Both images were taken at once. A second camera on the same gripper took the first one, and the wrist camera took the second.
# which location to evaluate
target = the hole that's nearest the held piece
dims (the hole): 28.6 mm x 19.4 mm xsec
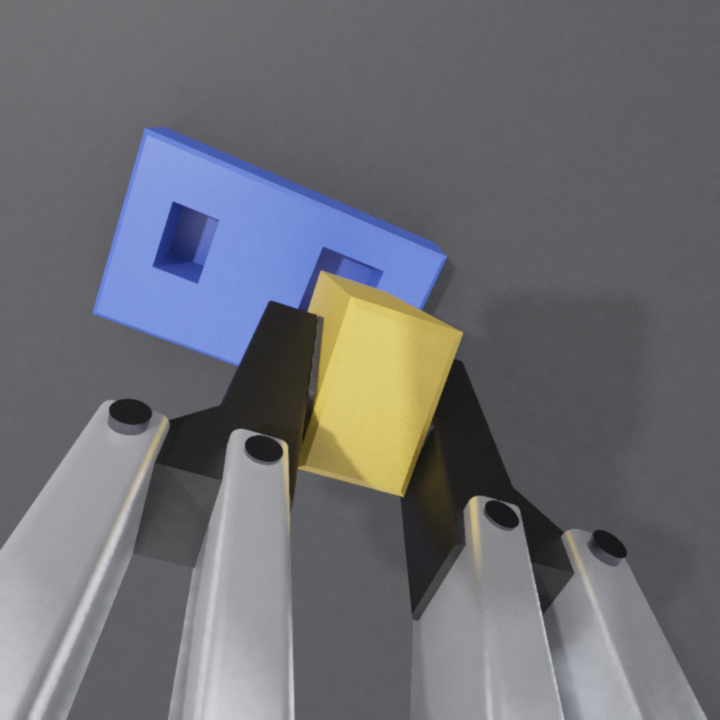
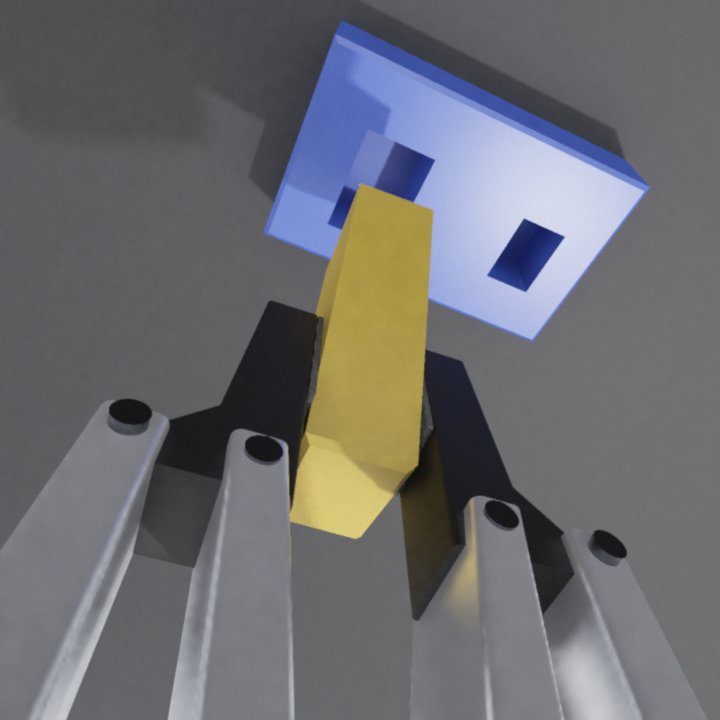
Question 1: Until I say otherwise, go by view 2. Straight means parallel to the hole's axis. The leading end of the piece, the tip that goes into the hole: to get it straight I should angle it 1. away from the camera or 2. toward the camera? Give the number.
1
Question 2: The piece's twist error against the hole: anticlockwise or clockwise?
The twist error is anticlockwise.
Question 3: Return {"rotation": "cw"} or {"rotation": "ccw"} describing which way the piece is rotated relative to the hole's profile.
{"rotation": "ccw"}
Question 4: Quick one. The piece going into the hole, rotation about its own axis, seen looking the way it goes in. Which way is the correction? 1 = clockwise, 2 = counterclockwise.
1
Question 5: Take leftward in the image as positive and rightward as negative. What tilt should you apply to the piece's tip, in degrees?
4°
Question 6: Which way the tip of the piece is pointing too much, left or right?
It points too much to the right.
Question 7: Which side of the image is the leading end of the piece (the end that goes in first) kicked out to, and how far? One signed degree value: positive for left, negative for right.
-4°
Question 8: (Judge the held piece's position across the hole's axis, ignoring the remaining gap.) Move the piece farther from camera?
No
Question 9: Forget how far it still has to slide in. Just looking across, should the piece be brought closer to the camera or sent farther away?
closer
